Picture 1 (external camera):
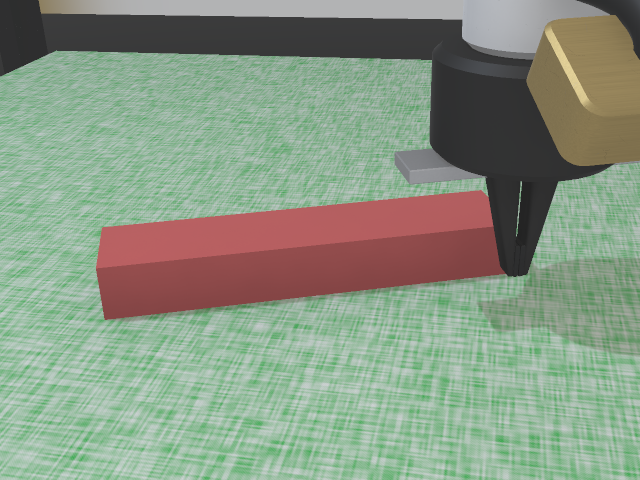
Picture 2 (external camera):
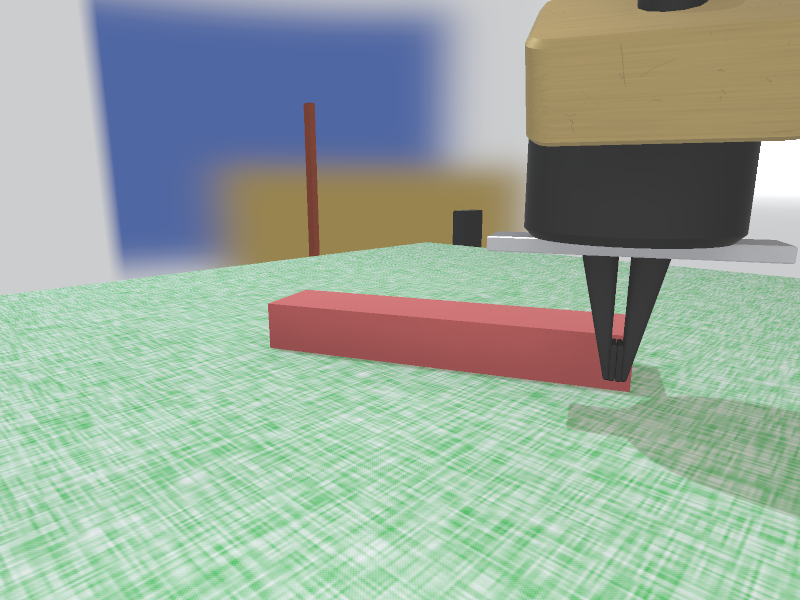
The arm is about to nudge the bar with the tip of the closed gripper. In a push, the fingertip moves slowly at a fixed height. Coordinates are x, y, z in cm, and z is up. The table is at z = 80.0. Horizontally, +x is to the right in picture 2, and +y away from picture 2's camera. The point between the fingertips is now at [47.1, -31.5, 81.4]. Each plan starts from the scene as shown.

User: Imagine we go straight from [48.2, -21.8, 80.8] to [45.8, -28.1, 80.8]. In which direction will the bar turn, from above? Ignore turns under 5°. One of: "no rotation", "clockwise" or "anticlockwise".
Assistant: clockwise

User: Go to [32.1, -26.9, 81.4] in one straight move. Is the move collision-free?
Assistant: Yes

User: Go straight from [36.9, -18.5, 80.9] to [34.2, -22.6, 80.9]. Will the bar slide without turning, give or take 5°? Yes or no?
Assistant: No
